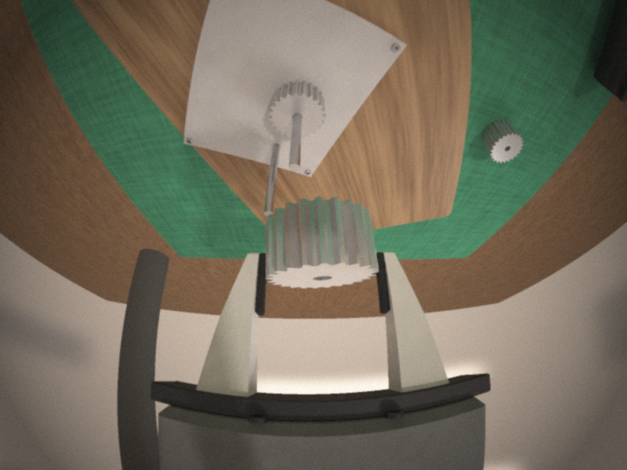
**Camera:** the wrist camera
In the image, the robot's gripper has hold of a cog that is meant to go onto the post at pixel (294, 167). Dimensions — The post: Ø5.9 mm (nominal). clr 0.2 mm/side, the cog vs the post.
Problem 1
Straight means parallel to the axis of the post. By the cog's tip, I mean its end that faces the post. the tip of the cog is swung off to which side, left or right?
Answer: left
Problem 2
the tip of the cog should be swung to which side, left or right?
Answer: right
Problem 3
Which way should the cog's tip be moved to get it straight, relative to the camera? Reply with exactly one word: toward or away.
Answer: away
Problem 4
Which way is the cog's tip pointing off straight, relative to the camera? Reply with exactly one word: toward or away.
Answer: toward
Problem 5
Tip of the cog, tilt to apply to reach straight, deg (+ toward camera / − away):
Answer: -8°
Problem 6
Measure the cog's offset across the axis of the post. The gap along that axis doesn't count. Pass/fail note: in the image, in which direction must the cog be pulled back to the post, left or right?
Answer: Left
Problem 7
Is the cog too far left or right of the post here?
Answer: right
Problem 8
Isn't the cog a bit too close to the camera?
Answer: Yes
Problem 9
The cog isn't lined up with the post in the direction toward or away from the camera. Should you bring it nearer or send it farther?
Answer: Farther
